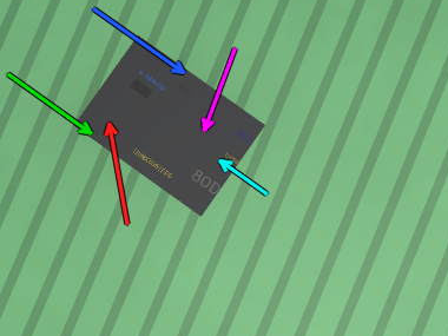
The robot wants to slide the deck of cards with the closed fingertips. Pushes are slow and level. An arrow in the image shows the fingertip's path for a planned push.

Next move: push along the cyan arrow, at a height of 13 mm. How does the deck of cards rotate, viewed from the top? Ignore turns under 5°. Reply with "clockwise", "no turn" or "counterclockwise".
no turn
